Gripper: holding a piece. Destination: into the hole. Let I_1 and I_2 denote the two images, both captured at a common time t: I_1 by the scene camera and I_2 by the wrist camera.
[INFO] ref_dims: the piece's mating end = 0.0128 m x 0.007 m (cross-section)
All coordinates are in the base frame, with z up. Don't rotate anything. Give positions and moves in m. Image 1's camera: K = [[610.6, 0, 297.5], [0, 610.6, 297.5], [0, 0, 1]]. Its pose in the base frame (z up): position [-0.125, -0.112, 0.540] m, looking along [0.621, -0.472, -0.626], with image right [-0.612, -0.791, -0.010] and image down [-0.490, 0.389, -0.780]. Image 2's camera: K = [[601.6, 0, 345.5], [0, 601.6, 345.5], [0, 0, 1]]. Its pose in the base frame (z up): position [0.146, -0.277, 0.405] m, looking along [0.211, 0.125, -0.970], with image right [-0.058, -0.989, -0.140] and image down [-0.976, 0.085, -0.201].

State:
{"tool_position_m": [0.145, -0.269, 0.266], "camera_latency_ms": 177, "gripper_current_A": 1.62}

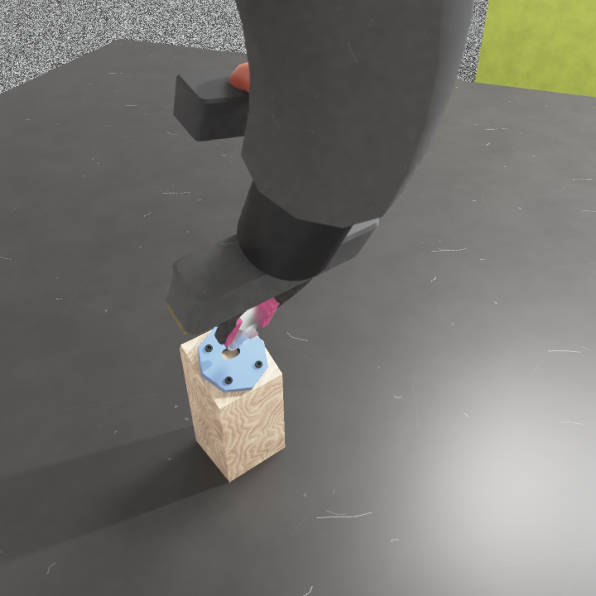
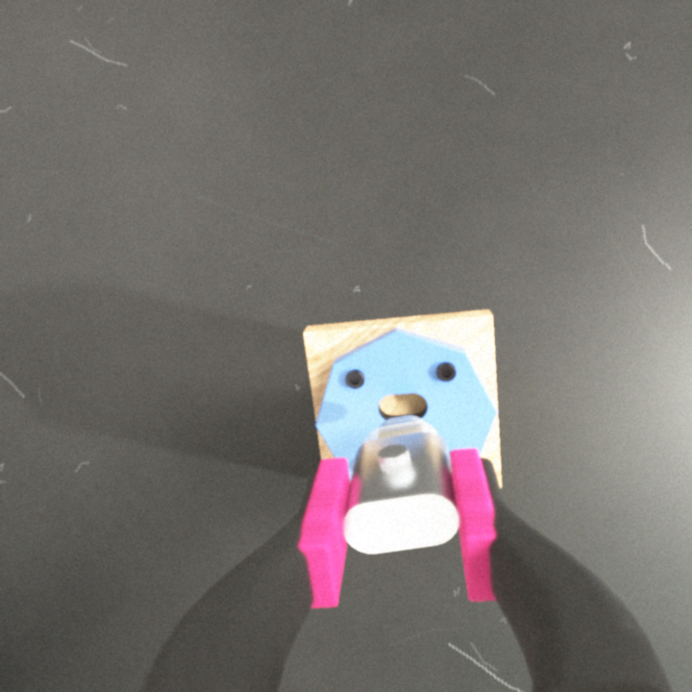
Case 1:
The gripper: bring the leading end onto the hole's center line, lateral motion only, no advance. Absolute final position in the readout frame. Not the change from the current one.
[0.145, -0.269, 0.266]

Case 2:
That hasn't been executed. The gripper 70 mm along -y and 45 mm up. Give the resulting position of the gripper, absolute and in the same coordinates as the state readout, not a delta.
[0.145, -0.339, 0.311]

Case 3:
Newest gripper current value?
1.62 A
